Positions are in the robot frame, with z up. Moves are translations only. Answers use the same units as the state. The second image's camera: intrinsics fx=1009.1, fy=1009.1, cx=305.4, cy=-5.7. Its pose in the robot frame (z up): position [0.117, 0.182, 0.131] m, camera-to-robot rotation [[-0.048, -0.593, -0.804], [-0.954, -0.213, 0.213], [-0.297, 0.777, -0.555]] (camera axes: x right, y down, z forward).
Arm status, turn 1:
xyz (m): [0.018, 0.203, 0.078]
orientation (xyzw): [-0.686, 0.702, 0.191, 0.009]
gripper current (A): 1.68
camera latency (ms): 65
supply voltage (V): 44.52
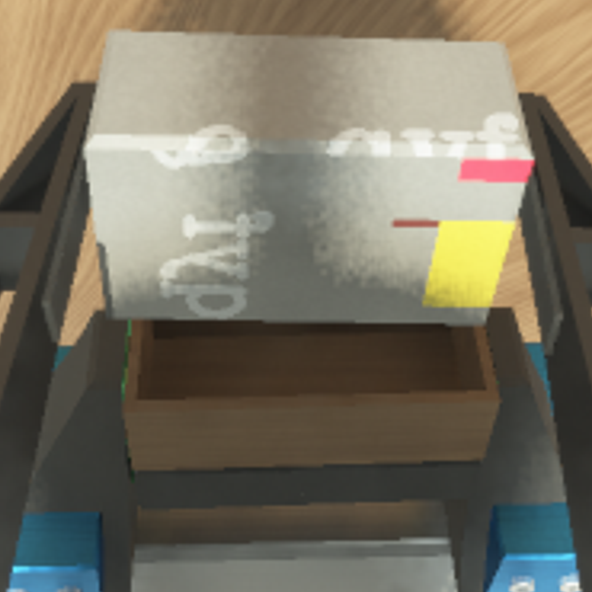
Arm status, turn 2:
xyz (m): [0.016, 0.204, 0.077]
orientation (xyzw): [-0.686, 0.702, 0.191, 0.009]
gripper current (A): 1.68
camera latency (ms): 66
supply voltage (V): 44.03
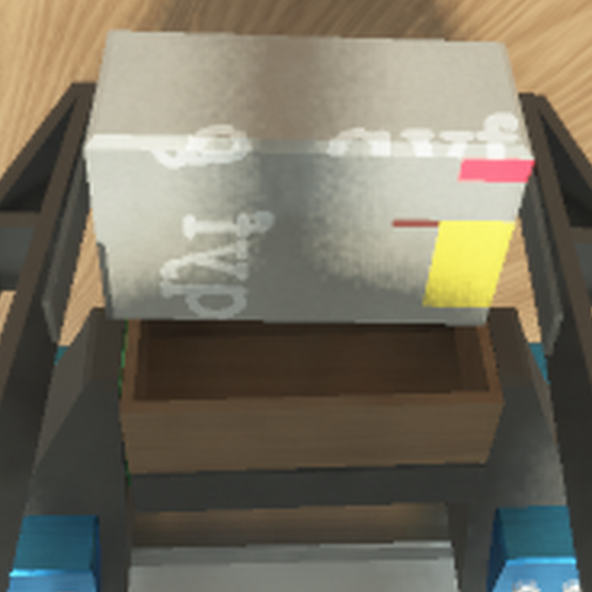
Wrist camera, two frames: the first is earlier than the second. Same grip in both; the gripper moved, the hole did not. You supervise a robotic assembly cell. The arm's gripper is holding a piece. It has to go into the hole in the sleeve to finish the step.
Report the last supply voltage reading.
44.03 V
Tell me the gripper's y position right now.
0.204 m
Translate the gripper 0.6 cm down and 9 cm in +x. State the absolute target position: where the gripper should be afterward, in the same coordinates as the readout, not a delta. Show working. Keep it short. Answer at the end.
Now at [0.016, 0.204, 0.077]
Move by [0.090, 0.000, -0.006]
x: 0.016 + 0.090 = 0.106
y: 0.204 + 0.000 = 0.204
z: 0.077 - 0.006 = 0.071
So: [0.106, 0.204, 0.071]
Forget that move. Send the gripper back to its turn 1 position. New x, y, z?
[0.018, 0.203, 0.078]
